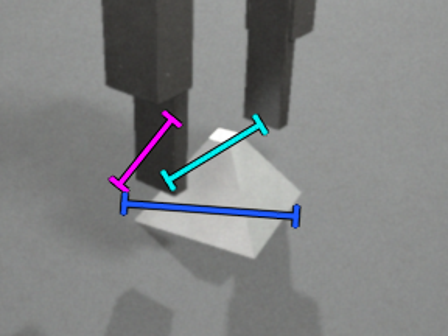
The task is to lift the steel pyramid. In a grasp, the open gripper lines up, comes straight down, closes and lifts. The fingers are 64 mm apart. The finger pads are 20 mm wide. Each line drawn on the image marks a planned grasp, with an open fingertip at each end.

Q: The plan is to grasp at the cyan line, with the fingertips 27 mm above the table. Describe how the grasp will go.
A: It slips out of the fingers as they lift.
